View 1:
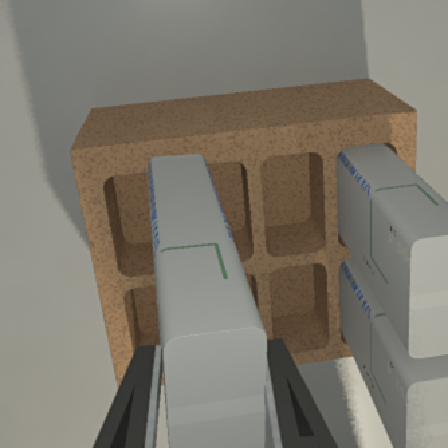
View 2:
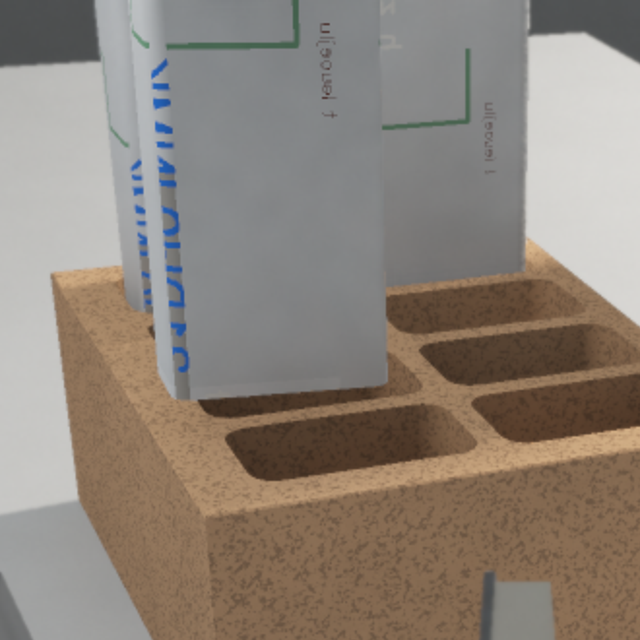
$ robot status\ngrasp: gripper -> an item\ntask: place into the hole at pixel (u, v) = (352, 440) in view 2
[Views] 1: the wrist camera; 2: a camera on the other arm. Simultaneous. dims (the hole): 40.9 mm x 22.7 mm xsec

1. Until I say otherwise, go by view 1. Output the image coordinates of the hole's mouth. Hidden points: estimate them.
x=142, y=225
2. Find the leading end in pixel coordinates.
x=178, y=206
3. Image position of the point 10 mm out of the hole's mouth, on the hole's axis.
x=141, y=239
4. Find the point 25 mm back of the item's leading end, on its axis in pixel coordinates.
x=186, y=244
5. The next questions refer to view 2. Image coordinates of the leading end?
x=273, y=376
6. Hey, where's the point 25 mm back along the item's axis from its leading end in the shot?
x=265, y=233
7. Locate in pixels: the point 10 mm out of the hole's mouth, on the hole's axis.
x=349, y=386
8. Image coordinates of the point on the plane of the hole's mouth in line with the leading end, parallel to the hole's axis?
x=275, y=417
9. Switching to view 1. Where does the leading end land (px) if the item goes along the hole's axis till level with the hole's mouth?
x=178, y=196
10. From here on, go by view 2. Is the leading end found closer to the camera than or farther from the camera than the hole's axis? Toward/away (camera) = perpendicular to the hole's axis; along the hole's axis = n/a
farther
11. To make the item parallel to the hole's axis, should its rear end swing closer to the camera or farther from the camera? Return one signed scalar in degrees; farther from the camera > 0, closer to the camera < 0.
-5
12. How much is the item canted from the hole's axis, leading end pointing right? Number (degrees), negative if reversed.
-1
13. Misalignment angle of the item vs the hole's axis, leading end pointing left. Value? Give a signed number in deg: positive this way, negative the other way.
1
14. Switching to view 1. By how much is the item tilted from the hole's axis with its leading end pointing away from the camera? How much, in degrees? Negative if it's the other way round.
-1
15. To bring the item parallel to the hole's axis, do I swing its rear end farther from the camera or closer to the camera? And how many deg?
1 degree closer
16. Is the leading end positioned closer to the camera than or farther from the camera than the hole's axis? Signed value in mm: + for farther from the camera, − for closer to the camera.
-11.7
